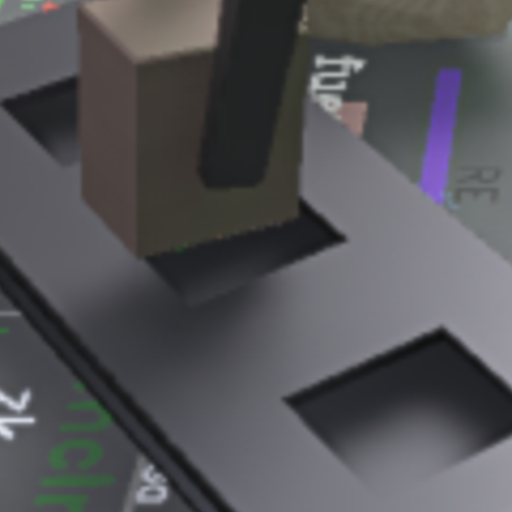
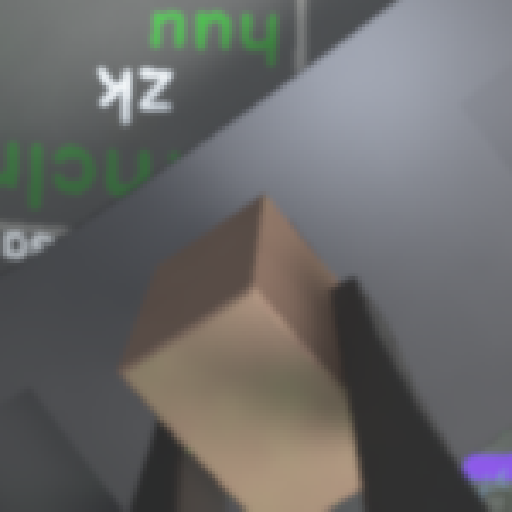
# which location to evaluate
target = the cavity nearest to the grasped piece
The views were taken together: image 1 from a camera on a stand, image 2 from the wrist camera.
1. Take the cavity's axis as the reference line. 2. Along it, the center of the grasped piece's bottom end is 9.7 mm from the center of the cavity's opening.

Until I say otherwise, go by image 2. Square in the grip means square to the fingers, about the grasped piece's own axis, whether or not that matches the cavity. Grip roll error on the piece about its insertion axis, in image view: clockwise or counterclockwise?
counterclockwise
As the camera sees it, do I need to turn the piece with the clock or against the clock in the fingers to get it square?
with
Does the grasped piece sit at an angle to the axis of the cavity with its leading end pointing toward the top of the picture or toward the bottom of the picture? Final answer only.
up
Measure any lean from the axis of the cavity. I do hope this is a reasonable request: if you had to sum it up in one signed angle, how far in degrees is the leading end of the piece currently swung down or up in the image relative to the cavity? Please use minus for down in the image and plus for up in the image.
+10°
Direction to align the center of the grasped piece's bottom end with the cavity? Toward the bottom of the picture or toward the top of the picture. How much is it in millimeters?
down, 7.2 mm
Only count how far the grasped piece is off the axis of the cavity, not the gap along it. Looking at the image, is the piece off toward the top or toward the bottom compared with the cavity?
It's off toward the top of the image.
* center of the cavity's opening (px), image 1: (243, 245)
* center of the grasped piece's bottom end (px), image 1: (190, 210)
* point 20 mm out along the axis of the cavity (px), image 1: (224, 151)
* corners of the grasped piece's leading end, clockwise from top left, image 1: (85, 201), (240, 165), (293, 219), (137, 259)
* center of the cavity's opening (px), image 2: (295, 333)
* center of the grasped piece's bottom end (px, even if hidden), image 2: (273, 303)
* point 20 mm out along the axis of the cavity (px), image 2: (287, 365)
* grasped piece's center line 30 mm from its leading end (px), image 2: (265, 391)
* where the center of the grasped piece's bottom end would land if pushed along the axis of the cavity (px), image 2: (277, 290)
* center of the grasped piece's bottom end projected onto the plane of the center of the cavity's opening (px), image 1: (200, 255)
